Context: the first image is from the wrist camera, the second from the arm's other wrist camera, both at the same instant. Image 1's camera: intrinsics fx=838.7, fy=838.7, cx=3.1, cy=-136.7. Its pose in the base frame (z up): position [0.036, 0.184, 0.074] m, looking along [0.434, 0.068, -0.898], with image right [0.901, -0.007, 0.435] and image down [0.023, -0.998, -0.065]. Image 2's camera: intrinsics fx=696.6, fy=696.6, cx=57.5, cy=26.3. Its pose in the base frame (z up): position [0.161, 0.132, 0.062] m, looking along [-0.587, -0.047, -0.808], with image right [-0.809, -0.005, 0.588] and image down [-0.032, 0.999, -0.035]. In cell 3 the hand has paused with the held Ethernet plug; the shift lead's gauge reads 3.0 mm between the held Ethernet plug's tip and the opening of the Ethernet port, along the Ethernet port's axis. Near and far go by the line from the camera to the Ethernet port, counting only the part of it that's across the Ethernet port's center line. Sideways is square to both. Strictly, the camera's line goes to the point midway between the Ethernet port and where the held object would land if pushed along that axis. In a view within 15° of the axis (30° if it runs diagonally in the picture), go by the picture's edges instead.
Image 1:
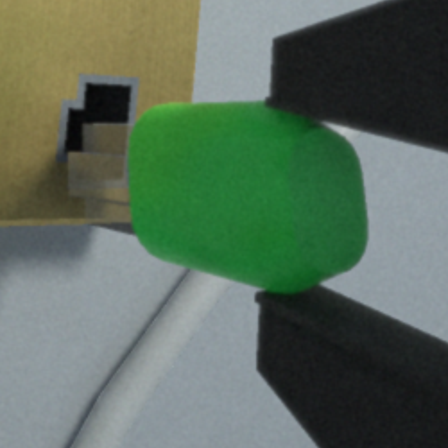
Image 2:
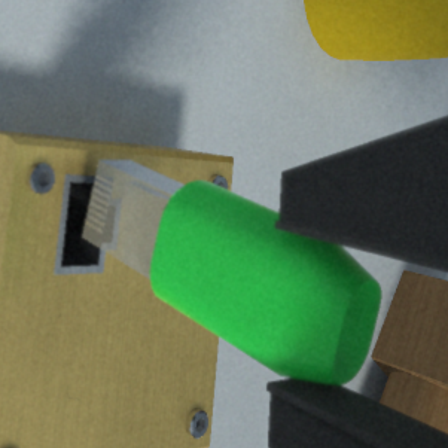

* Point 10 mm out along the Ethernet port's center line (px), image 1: (149, 150)
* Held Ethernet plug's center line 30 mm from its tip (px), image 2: (280, 291)
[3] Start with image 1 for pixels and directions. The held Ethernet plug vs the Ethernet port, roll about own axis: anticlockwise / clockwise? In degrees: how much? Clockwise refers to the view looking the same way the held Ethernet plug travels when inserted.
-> Anticlockwise, 2°
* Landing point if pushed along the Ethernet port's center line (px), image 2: (92, 194)
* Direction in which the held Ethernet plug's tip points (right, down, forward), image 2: [-0.62, -0.17, 0.76]
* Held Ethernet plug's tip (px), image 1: (106, 172)
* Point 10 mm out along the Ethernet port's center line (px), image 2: (129, 238)
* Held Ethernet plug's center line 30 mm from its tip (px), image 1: (258, 191)
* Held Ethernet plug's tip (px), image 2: (105, 197)
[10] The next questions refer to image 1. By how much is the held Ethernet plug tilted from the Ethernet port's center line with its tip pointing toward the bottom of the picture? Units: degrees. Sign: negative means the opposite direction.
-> 9
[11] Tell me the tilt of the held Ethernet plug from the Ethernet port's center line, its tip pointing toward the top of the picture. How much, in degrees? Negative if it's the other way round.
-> -9
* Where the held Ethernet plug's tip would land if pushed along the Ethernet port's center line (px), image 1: (94, 166)
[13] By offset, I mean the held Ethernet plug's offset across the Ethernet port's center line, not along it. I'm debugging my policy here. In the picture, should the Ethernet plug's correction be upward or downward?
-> Upward
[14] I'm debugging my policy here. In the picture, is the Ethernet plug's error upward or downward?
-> Downward
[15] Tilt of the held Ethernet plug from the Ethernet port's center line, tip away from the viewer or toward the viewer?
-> Away
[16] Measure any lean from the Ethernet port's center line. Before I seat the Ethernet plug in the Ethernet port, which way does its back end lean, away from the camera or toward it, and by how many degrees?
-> Toward the camera, by 8 degrees.
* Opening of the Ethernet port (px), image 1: (104, 131)
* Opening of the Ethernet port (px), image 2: (84, 224)
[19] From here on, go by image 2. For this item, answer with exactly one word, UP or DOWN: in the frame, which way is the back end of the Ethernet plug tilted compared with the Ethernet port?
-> DOWN
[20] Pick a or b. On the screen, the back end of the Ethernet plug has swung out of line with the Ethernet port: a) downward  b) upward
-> a
